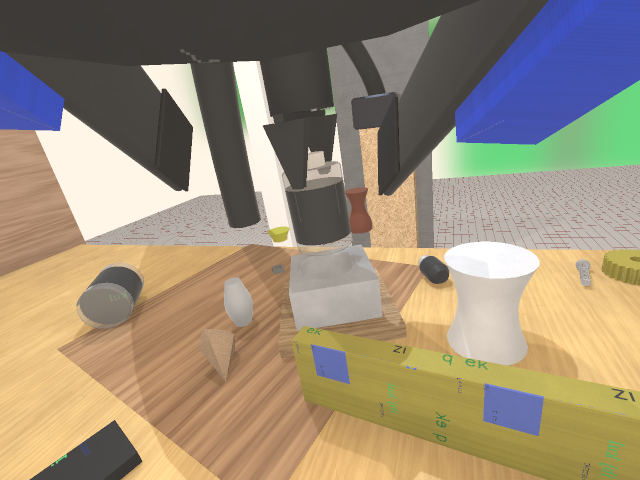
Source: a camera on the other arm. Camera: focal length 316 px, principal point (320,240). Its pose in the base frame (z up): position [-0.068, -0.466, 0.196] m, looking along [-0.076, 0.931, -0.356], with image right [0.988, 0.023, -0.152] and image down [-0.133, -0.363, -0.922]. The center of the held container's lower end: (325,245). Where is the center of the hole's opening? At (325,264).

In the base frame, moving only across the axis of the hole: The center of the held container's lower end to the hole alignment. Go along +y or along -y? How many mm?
Can't tell exactly from this view: probably between 3.0 mm -y and 7.0 mm +y. A closer look or another angle would help.

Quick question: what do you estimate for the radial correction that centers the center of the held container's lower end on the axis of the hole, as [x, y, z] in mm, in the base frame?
[-2.6, 0.8, 0.0]

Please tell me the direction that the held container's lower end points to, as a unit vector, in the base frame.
[0.03, -0.02, -1.00]

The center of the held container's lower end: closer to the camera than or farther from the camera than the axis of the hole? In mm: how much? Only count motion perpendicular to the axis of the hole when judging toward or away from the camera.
Unclear from this view: somewhere between 3.0 mm closer and 8.0 mm farther. A closer look or another angle would help.

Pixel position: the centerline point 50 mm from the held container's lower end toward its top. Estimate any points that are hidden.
(316,197)

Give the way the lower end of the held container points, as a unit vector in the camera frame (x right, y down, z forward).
[0.18, 0.93, 0.33]

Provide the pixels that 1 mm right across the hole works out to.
1.0

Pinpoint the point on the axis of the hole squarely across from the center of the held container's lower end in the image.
(322,245)

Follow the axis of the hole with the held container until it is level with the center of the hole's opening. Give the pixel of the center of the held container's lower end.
(328,264)

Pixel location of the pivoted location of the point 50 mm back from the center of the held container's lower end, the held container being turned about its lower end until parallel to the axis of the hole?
(317,197)
